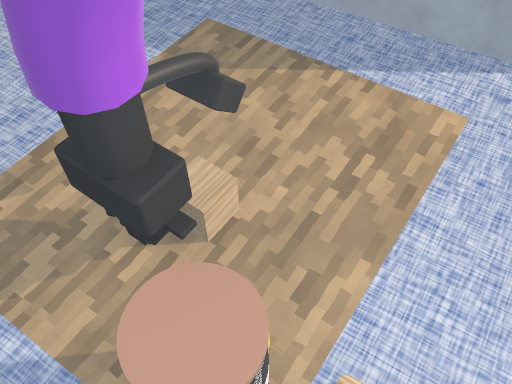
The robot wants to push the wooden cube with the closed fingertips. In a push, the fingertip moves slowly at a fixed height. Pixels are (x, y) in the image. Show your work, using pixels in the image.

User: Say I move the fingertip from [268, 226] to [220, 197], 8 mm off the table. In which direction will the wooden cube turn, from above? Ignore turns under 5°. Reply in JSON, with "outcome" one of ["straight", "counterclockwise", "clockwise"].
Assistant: Center of mass: [202, 198]
Looking along the push, its line passes 16 mm right of the center of mass.
Pushing on the right turns it counterclockwise.
Answer: {"outcome": "counterclockwise"}
